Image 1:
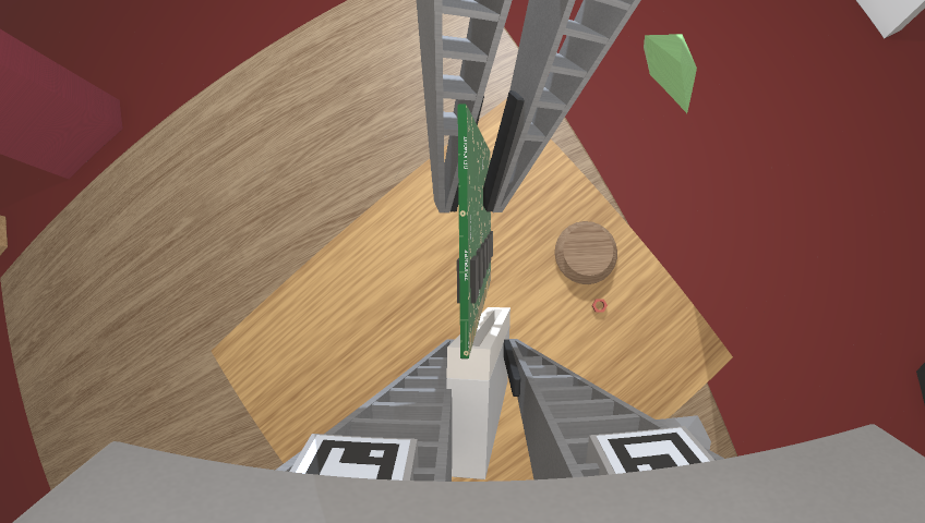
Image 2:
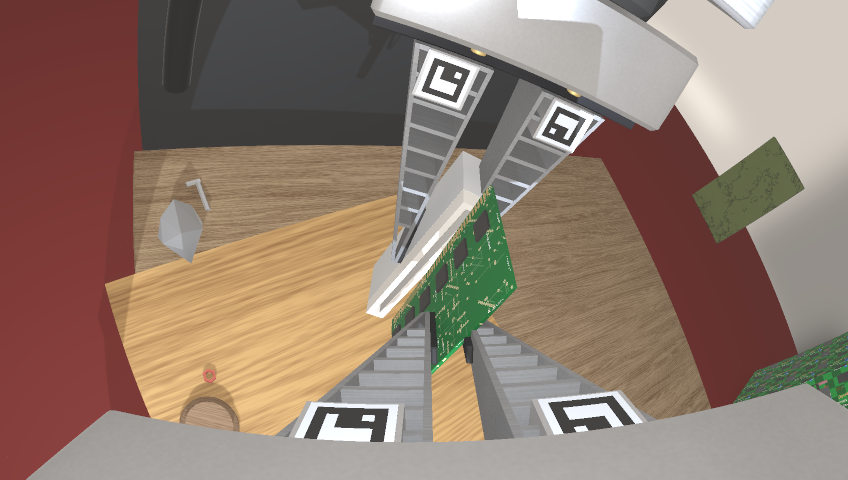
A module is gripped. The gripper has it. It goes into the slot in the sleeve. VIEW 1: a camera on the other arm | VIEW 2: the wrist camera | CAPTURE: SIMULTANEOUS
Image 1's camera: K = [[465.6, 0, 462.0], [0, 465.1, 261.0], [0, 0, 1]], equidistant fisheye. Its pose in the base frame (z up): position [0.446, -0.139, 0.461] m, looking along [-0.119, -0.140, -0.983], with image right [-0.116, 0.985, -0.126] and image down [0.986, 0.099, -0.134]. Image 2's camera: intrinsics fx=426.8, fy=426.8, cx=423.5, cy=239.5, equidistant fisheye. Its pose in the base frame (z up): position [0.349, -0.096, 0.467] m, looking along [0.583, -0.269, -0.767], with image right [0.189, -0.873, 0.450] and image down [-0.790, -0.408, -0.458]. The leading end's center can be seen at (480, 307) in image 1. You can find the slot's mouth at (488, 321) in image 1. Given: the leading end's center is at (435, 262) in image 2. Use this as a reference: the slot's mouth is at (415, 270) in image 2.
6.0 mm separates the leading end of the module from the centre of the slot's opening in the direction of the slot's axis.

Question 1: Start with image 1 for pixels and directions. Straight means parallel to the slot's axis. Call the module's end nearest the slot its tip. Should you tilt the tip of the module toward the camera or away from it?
toward

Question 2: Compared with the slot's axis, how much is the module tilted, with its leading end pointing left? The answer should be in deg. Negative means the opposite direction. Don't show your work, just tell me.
-1.5

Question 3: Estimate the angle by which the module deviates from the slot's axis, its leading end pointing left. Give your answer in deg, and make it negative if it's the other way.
-1.5

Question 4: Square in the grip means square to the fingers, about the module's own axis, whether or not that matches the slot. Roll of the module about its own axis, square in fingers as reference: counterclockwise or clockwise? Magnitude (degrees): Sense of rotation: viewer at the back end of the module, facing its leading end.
clockwise, 27.5 deg

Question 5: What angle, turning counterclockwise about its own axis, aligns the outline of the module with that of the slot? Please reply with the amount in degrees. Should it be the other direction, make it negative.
-2.3

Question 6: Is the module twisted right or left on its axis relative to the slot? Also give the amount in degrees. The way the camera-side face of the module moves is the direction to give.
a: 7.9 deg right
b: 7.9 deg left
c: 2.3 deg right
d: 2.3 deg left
c

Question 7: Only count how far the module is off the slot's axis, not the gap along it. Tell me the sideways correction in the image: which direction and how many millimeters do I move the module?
Right, 2 mm

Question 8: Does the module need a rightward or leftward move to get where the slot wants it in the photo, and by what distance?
Rightward, 2 mm

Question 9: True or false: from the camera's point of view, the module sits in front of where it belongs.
True

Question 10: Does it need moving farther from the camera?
Yes.
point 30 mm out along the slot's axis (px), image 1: (490, 226)
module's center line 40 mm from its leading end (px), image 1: (479, 162)
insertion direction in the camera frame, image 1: [-0.02, 1.00, 0.00]
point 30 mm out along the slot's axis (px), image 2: (410, 330)
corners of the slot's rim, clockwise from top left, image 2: (465, 211), (471, 214), (379, 313), (374, 311)
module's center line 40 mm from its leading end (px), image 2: (439, 345)
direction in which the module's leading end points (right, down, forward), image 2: [-0.02, -0.67, 0.74]
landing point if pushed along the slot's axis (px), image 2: (436, 251)
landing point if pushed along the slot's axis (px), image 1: (479, 328)

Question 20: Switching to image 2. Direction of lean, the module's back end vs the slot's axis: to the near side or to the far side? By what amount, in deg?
near side, 6.9 deg

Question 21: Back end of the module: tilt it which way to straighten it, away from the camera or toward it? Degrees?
Away from the camera, 6.9°

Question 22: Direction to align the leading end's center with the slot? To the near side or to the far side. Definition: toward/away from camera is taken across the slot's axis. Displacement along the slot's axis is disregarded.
far side

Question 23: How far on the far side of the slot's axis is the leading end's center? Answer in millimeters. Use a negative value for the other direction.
-15
